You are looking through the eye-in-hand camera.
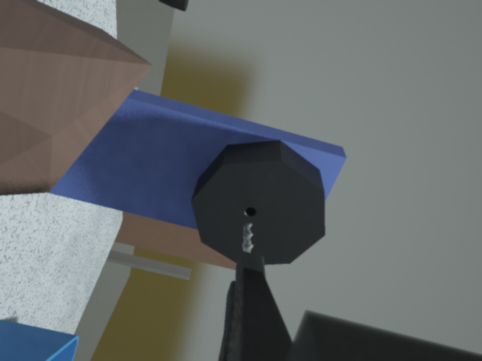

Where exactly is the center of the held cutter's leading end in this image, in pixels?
[247, 224]

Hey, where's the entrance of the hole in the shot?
[250, 212]

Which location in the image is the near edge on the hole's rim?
[250, 207]

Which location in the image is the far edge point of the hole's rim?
[250, 216]

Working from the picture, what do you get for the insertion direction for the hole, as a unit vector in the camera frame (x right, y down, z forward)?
[0.06, -0.54, 0.84]

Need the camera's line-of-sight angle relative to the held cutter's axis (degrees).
23 degrees

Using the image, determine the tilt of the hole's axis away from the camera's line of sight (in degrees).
38 degrees

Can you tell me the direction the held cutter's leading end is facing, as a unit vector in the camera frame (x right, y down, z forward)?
[0.00, -0.28, 0.96]

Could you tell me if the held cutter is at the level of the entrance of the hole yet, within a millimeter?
no

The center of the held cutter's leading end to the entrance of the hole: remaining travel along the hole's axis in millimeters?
10 mm

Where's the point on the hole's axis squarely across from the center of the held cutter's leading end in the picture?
[249, 224]

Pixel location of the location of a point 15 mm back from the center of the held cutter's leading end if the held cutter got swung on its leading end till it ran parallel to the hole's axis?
[245, 247]

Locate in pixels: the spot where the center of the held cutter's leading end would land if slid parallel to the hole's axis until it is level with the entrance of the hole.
[248, 212]

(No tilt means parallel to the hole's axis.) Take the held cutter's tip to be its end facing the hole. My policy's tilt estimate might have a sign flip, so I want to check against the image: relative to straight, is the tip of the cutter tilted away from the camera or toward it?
The tip is tilted away from the camera.

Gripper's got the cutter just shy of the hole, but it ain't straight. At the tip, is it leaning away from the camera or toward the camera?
Away

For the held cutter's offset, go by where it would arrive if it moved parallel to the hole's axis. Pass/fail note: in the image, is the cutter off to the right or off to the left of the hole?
Off to the left

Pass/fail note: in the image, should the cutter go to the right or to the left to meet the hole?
To the right

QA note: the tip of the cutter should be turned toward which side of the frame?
Right
